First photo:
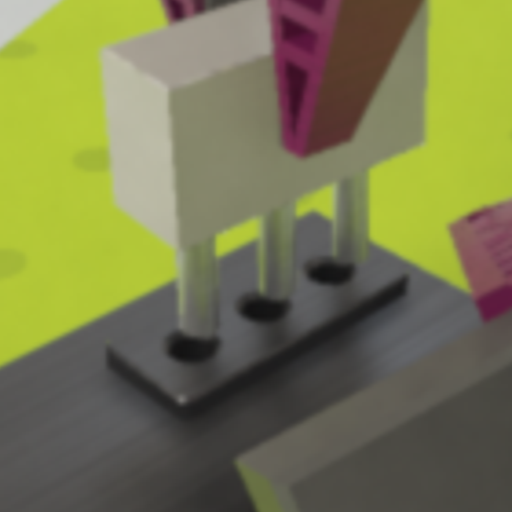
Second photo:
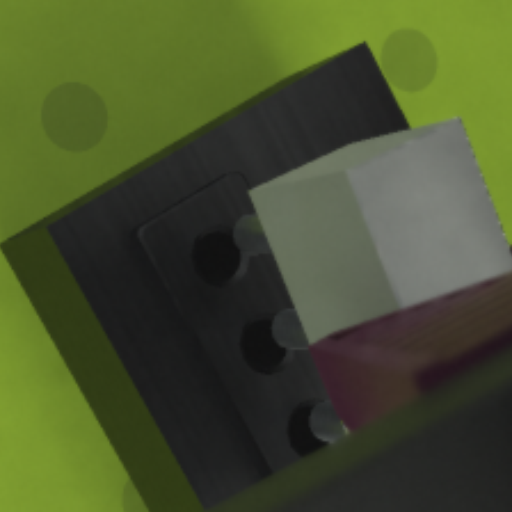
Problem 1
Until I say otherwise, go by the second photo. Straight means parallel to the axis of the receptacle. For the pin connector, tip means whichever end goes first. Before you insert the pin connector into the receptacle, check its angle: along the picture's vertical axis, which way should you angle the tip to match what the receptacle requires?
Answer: Down
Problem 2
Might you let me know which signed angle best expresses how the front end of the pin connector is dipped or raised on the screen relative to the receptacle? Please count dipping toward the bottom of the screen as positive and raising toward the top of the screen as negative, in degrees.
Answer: -2°
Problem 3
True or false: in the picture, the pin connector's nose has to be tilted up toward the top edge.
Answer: False
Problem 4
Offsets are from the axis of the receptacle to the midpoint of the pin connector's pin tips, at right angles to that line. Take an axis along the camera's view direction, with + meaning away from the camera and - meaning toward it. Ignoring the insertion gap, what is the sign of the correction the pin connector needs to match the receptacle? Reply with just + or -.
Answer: -
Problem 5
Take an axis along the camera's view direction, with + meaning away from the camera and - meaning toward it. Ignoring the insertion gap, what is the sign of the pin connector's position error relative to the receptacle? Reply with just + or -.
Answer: +
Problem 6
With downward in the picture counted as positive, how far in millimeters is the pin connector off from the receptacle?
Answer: -2 mm
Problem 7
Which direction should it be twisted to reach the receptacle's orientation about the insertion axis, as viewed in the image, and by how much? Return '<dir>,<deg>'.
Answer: counterclockwise,6
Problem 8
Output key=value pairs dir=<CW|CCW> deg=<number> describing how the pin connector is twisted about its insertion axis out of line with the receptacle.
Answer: dir=CW deg=6
